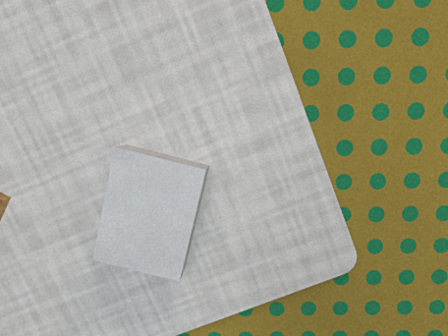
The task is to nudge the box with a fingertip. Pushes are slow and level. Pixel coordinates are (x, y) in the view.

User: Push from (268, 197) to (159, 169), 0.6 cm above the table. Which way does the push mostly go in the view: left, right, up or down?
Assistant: left

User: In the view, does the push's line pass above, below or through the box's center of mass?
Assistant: Above it

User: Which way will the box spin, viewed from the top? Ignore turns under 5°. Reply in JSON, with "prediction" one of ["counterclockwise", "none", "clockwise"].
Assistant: {"prediction": "counterclockwise"}
